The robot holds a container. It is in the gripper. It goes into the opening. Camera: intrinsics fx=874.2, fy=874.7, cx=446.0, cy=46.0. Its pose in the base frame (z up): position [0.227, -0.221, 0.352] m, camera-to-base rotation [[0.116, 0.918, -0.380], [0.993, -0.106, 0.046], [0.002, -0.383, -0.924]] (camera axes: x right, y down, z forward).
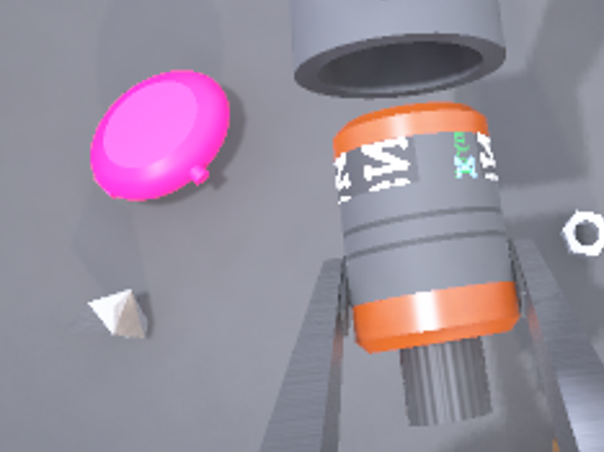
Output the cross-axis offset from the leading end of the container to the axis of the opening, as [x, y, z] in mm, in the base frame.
[0.0, -0.4, -0.6]

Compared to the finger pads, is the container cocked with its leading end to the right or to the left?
left

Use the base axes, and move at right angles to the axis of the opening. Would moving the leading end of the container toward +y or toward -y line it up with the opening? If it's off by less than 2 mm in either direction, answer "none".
none

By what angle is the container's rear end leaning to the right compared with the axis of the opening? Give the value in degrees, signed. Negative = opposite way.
2

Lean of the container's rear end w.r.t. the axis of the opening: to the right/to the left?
right

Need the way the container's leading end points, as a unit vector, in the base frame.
[-1.00, -0.04, 0.07]
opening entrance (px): (401, 69)
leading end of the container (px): (408, 121)
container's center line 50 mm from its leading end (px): (450, 416)
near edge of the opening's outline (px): (398, 43)
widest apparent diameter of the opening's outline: 166 px
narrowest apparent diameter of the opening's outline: 48 px
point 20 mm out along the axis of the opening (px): (412, 175)
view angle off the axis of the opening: 73 degrees
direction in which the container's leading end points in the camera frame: [-0.15, -0.94, 0.31]
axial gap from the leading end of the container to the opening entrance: 10 mm
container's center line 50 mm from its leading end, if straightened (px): (439, 417)
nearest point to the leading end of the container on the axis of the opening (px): (406, 122)
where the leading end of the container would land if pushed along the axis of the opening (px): (403, 68)
